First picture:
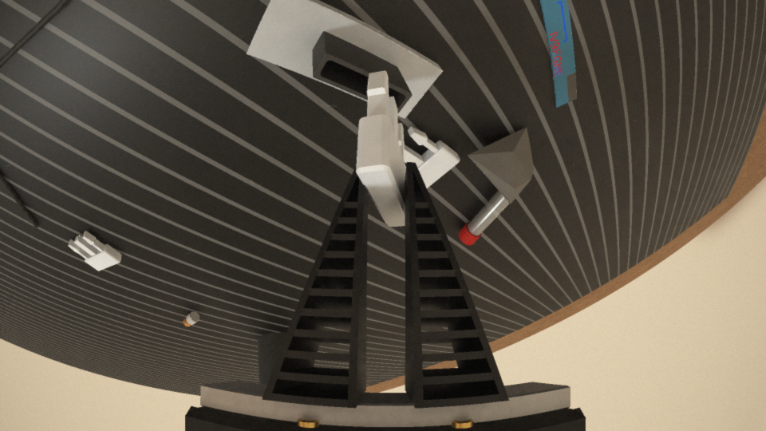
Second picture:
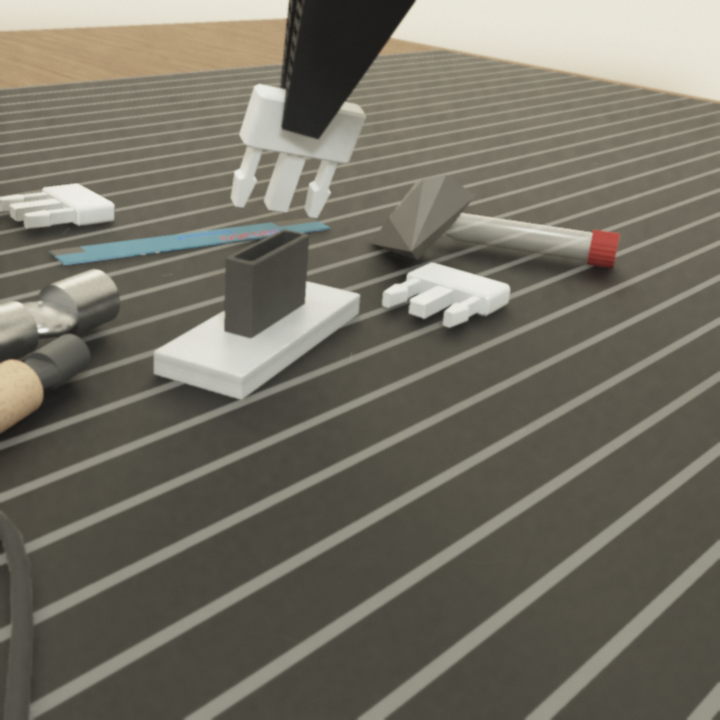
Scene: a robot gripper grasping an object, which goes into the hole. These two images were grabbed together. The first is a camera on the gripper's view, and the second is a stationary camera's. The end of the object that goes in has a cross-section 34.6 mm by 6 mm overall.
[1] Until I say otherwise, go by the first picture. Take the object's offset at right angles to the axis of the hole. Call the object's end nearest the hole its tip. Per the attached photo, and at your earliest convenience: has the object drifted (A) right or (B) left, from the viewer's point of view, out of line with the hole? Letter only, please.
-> A
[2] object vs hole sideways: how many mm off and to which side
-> 5.9 mm, right
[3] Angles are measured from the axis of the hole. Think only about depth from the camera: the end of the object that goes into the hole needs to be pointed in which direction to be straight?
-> Away from the camera
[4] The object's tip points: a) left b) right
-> b
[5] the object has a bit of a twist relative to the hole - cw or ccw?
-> cw
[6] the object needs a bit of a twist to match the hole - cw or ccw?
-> ccw
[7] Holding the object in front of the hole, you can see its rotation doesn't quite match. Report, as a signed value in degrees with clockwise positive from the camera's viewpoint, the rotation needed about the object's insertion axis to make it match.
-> -42 degrees
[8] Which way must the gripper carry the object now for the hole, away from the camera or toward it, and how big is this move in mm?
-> Toward the camera, 3.7 mm.
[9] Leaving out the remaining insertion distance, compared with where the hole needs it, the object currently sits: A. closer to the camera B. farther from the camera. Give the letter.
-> B
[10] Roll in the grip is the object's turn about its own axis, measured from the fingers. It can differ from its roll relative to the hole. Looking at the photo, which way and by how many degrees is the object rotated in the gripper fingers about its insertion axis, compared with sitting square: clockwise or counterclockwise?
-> counterclockwise, 13°
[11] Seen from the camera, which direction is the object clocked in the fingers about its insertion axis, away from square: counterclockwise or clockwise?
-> counterclockwise
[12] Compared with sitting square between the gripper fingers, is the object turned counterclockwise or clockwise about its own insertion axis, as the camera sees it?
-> Counterclockwise
